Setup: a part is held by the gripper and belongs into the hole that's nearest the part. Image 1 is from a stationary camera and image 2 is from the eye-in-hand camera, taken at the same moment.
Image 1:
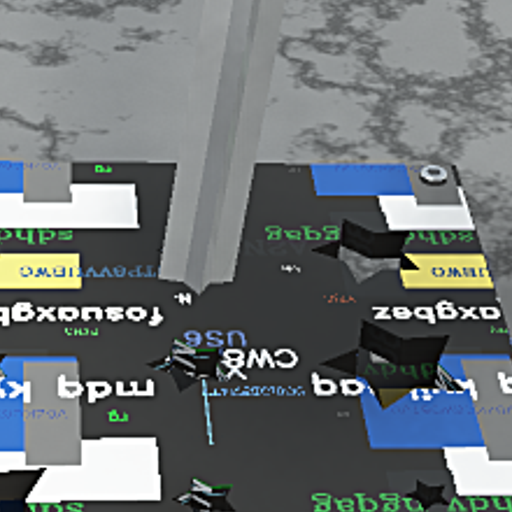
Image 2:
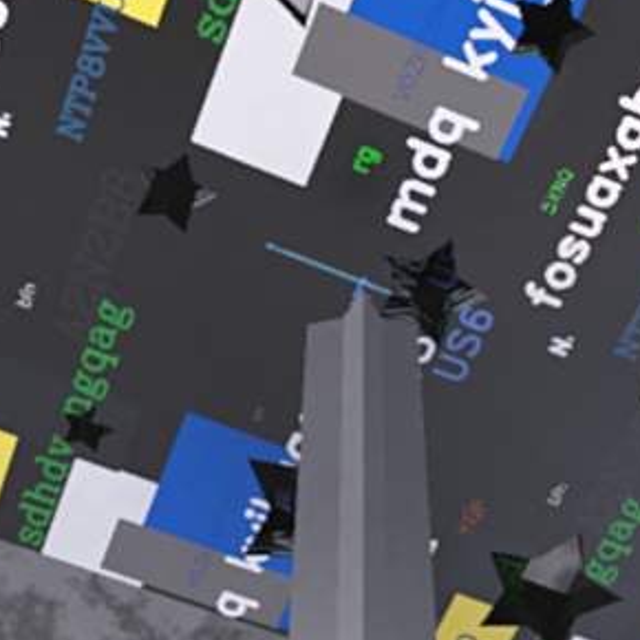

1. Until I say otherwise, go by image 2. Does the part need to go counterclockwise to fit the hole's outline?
No

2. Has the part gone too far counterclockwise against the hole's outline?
Yes

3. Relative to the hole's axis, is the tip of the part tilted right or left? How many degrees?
Left, 0.5°

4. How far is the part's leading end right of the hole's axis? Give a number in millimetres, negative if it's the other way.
-7.5

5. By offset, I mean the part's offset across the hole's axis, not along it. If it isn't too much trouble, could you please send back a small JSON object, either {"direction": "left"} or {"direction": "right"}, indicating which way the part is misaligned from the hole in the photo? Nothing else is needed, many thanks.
{"direction": "left"}

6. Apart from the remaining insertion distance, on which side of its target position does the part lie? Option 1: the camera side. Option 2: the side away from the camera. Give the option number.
1

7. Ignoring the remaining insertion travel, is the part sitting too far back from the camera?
No.

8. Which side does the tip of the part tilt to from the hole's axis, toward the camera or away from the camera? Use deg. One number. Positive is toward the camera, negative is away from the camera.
6.8

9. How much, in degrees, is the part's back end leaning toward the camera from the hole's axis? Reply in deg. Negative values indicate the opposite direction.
-6.8
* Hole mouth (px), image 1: (191, 364)
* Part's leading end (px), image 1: (193, 273)
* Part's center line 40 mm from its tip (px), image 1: (234, 42)
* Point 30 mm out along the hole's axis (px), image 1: (200, 215)
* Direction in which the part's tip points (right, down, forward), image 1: [-0.18, 0.84, 0.52]
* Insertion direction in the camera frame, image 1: [-0.08, 0.81, 0.58]
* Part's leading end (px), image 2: (362, 340)
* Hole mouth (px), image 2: (426, 293)
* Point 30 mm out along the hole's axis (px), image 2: (434, 400)
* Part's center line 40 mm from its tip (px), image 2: (362, 579)
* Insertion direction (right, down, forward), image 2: [0.01, -0.49, 0.87]
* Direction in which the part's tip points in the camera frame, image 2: [0.00, -0.59, 0.81]
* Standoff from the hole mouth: 25.1 mm
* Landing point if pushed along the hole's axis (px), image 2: (365, 256)
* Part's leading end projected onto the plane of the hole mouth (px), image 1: (186, 398)

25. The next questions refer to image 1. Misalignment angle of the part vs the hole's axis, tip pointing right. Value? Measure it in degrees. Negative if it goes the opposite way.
-5.6
